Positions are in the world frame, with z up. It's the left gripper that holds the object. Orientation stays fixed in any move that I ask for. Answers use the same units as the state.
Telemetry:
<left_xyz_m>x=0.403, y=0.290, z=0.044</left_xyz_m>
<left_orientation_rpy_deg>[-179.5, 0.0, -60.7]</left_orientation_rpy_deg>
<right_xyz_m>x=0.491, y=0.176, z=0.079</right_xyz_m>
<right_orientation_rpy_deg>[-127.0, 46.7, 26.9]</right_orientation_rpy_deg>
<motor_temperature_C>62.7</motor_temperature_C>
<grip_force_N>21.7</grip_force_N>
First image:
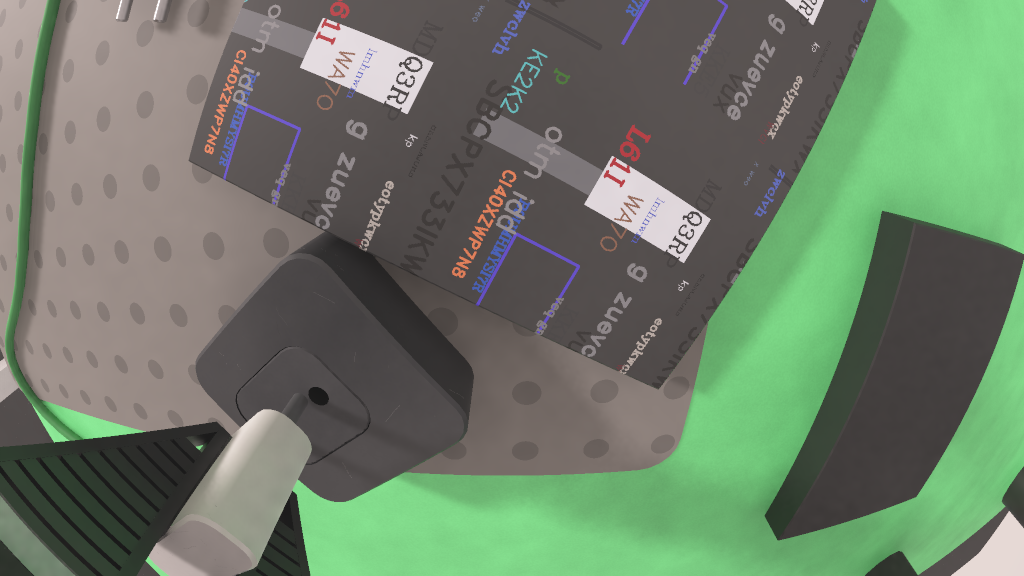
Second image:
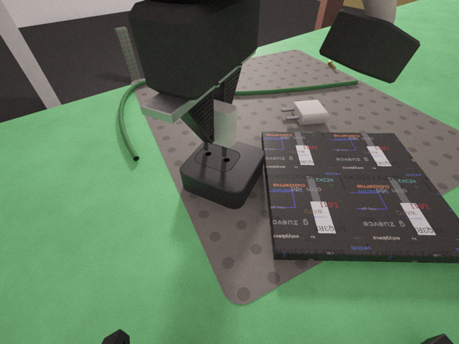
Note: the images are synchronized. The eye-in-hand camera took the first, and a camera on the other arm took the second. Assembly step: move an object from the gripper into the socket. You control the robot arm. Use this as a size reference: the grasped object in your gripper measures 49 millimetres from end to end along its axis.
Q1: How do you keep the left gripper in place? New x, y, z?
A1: x=0.403, y=0.290, z=0.044
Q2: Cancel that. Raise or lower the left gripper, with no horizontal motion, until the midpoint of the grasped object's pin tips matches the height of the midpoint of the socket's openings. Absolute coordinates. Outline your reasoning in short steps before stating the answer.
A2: Now at x=0.403, y=0.290, z=0.044
Move by x=0.000, y=0.000, z=-0.002
x: 0.403 + 0.000 = 0.403
y: 0.290 + 0.000 = 0.290
z: 0.044 - 0.002 = 0.042
So: x=0.403, y=0.290, z=0.042
